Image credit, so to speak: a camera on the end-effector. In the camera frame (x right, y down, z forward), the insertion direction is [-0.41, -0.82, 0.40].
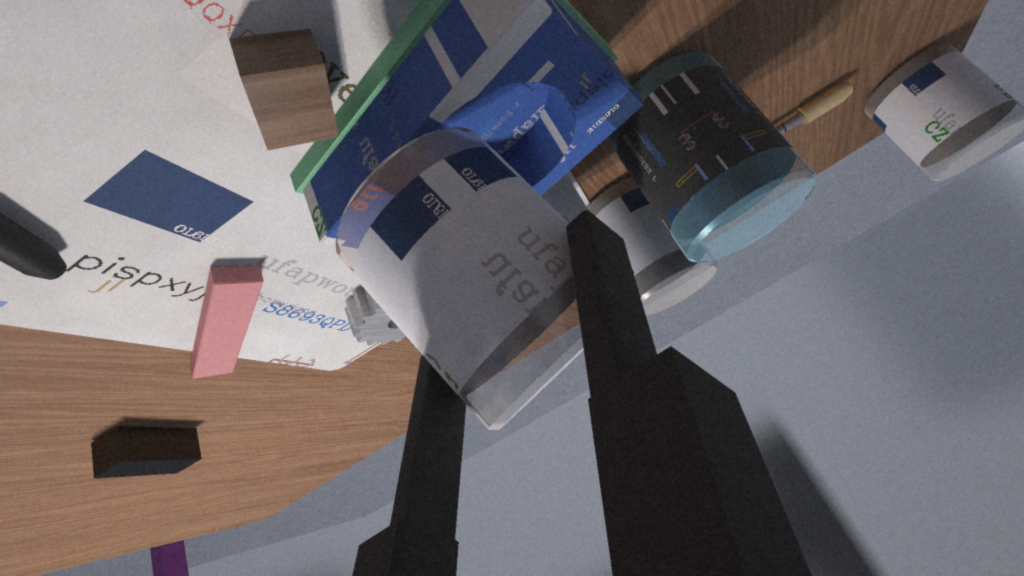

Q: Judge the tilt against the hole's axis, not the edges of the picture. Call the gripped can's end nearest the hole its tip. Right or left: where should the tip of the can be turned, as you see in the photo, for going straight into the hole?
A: right
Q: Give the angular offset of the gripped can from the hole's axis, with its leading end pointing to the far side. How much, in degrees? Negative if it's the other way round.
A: -11.7
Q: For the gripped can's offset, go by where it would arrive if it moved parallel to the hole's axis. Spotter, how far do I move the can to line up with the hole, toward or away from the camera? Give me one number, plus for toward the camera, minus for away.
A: -19.0 mm
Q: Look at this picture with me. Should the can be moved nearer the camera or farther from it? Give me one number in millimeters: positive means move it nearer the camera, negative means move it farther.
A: -19.0 mm
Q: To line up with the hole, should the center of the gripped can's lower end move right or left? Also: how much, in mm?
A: Right, 33.7 mm
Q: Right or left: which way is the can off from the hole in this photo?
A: It's off to the left.
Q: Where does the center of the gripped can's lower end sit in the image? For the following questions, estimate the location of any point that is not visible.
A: (410, 198)
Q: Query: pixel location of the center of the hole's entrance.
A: (500, 153)
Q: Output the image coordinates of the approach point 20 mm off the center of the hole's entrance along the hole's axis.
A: (523, 195)
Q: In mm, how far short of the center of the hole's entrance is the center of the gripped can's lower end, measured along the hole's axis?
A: 14.6 mm
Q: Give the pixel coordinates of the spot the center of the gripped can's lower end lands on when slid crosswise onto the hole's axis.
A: (517, 183)
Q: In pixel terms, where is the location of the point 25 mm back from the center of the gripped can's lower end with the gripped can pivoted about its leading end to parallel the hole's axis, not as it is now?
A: (438, 262)
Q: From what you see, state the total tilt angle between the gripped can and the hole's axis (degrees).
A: 20.6°
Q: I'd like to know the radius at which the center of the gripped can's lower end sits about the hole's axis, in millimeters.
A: 38.7 mm
